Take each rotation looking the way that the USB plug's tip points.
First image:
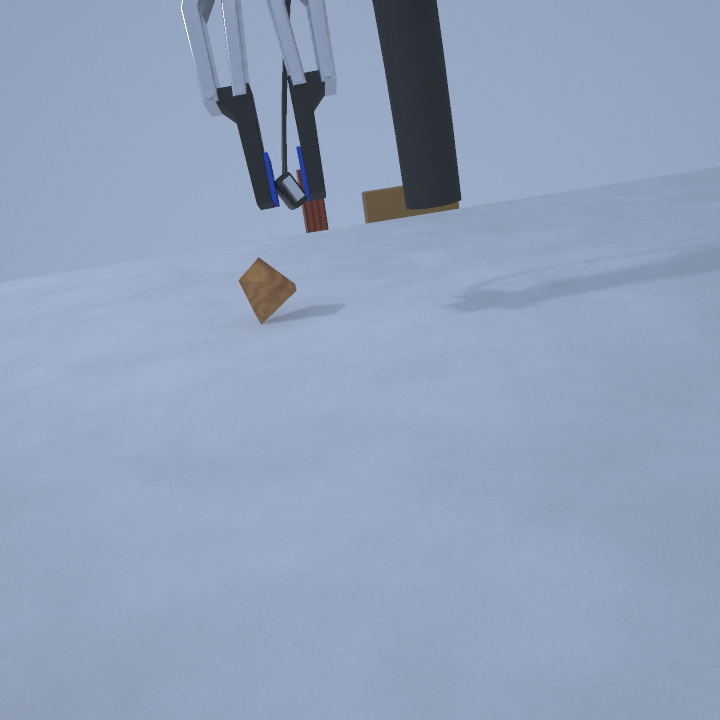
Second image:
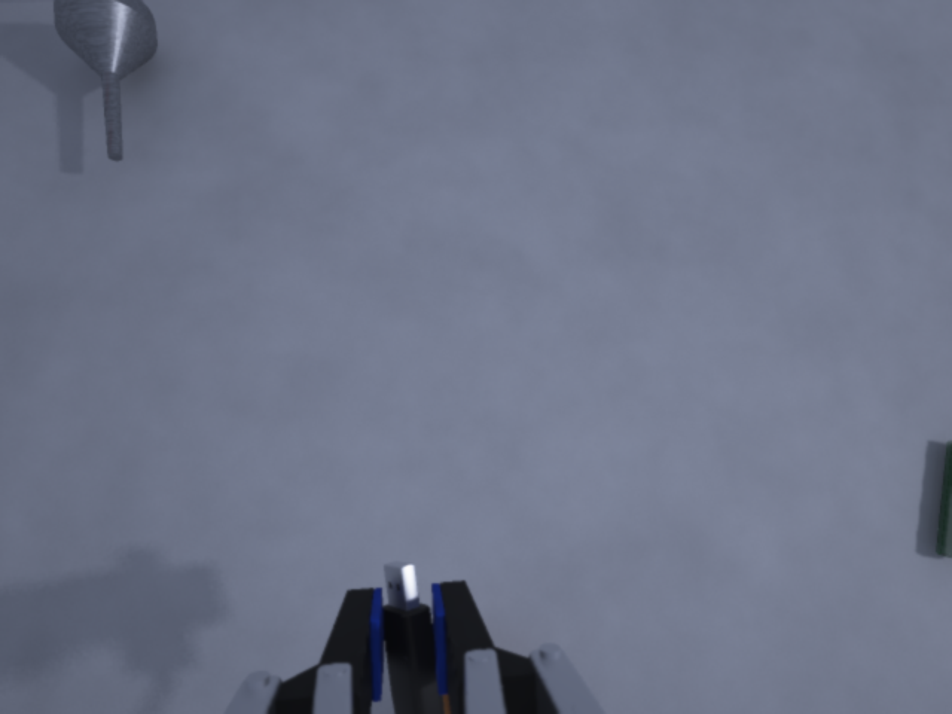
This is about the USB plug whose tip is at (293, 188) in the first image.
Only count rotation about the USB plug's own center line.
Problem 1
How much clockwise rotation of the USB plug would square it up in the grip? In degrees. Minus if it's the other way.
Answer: -27
